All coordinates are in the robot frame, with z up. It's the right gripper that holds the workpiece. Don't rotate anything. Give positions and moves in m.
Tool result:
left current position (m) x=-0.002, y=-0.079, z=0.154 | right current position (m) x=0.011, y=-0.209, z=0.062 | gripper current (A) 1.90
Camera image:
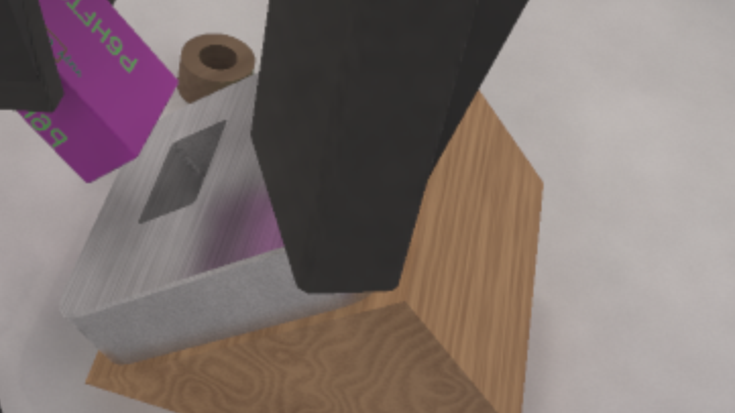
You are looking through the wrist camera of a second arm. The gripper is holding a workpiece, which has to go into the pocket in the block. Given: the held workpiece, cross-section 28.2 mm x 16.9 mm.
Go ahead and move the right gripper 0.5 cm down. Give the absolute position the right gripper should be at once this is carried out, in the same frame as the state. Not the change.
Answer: x=0.011, y=-0.209, z=0.057
